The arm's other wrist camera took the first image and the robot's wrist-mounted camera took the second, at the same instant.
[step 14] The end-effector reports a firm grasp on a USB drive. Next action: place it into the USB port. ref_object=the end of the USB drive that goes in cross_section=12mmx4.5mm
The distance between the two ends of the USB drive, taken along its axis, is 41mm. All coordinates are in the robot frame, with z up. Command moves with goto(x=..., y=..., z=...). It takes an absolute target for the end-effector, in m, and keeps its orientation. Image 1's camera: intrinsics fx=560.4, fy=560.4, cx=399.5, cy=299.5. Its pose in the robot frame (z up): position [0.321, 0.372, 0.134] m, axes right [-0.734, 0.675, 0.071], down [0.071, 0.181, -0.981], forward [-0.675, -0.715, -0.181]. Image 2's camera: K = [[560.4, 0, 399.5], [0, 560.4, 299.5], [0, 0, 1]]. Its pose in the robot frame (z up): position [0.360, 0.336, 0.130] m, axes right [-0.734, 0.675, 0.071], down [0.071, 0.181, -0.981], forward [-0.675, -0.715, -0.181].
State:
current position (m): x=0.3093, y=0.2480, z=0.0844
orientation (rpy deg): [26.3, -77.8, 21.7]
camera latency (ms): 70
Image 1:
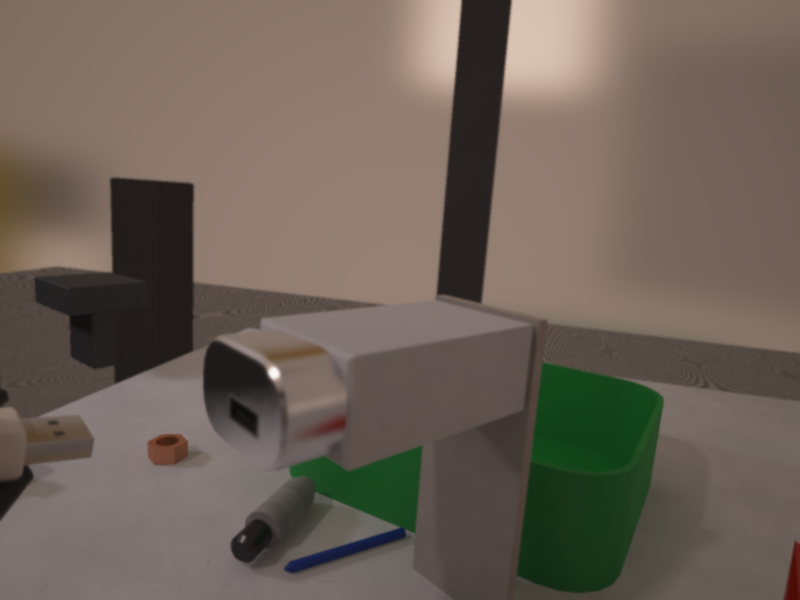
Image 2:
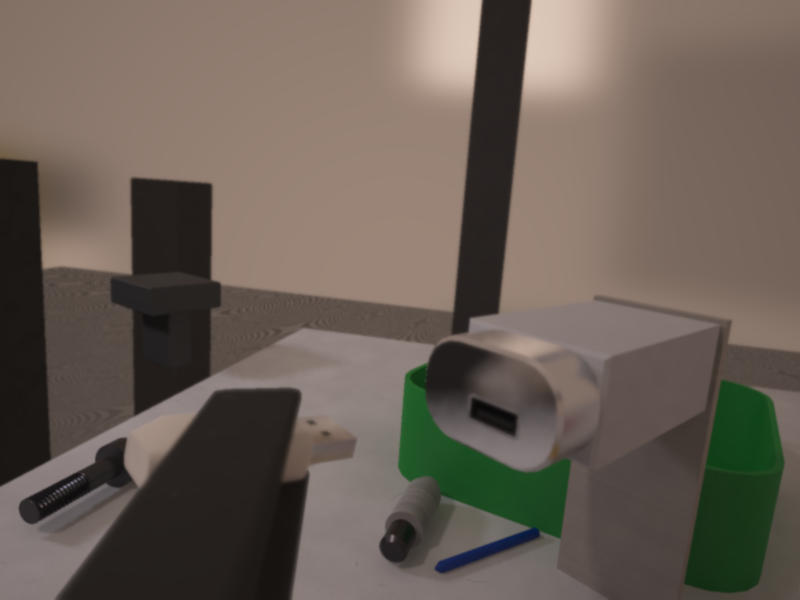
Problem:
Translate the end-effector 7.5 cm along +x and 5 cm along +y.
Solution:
goto(x=0.3843, y=0.2980, z=0.0844)
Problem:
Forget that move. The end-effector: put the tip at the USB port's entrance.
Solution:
goto(x=0.2839, y=0.2681, z=0.0900)
